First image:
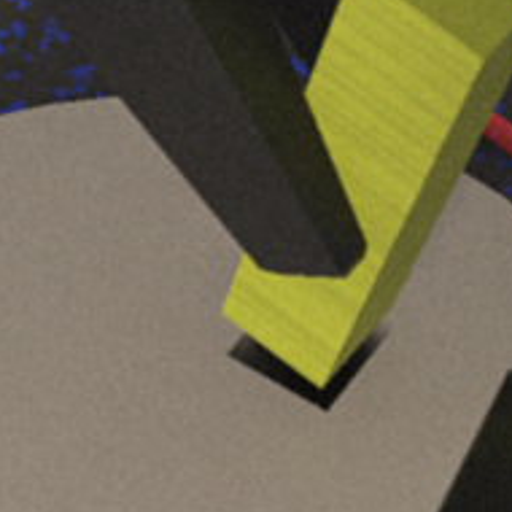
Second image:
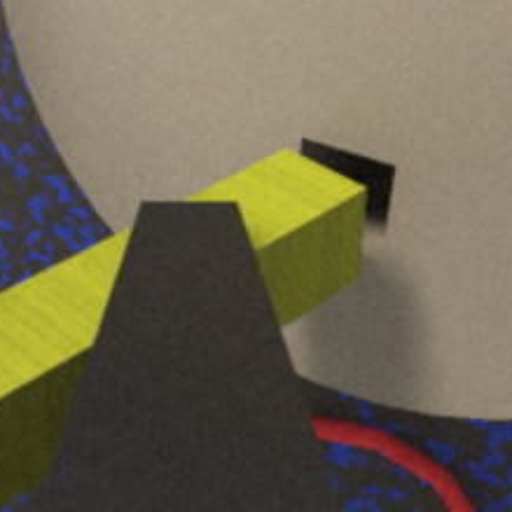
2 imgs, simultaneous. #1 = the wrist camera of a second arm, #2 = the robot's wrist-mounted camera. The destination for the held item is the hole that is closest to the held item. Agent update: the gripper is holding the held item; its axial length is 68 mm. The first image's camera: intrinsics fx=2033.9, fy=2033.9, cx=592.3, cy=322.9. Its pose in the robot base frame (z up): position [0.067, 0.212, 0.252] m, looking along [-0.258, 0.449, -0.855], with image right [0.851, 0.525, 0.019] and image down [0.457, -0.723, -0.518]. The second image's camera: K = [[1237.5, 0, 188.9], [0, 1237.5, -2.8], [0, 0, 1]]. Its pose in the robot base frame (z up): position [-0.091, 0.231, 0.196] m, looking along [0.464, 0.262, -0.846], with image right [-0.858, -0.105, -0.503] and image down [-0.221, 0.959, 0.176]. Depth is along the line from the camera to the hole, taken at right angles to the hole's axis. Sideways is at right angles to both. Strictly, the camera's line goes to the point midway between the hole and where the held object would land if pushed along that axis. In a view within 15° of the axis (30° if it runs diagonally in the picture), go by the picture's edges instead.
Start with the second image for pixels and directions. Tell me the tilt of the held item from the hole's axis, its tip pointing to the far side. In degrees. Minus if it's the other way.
-18
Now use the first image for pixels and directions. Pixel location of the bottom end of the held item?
(307, 310)
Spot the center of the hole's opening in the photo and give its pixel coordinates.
(312, 338)
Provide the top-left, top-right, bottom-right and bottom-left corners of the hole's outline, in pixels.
(298, 267), (398, 322), (326, 412), (226, 354)
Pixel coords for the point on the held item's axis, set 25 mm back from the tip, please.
(356, 203)
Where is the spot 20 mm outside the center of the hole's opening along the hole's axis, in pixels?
(295, 252)
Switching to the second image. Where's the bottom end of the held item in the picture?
(322, 212)
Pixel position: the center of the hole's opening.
(341, 198)
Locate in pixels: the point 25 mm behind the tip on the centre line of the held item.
(201, 282)
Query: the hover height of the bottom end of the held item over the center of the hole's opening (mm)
6.7
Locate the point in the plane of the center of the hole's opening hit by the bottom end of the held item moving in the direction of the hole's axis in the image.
(340, 198)
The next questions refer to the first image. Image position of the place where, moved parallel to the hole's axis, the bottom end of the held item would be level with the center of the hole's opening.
(312, 338)
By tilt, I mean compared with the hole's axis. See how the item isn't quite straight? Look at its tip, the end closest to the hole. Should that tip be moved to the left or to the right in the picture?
Right
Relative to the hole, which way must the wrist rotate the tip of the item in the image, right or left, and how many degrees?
Right, 18 degrees
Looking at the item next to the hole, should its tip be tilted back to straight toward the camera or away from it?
Its tip should be tilted back toward the camera.
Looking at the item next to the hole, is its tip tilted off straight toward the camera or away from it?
Its tip is tilted off away from the camera.
